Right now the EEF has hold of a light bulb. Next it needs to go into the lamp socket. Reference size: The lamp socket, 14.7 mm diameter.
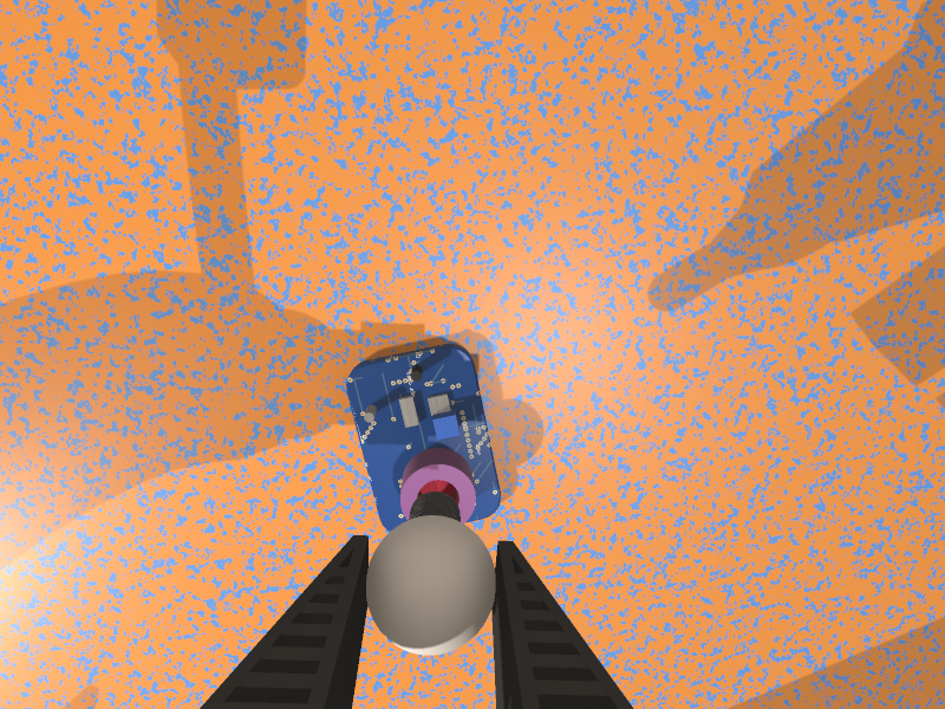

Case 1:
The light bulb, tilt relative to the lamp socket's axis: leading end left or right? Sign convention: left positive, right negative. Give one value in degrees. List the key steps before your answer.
Leading end at [435, 513]
30 mm back along its center line: [431, 579]
If it were straight, that would be at [435, 579]
The difference has a component of 4.1 px left
At about 4.54 px/mm, that's 4.1 / 4.54 = 0.9 mm
Its back end leans asin(0.9 / 30) = 2° that way, so its leading end points right
So: -2

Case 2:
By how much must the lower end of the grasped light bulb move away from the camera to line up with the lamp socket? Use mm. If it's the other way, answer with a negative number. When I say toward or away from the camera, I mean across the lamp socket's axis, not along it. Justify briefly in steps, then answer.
Leading end at [435, 513], lamp socket at [438, 499]
Gap along the axis ≈ 41.9 mm
Pushed straight in, it lands at [434, 454]
Its miss has a component of 45.8 px toward the camera
Scale that way ≈ 2.71 px/mm
Offset = 45.8 / 2.71 = 16.9 mm
So: 16.9

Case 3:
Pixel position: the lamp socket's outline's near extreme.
[437, 480]

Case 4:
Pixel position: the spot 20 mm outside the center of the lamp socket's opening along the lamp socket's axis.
[438, 529]

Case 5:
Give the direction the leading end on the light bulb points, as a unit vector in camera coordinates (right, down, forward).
[-0.04, -0.22, 0.97]

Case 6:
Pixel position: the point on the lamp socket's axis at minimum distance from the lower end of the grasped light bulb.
[439, 569]

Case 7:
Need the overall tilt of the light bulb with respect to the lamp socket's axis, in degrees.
2
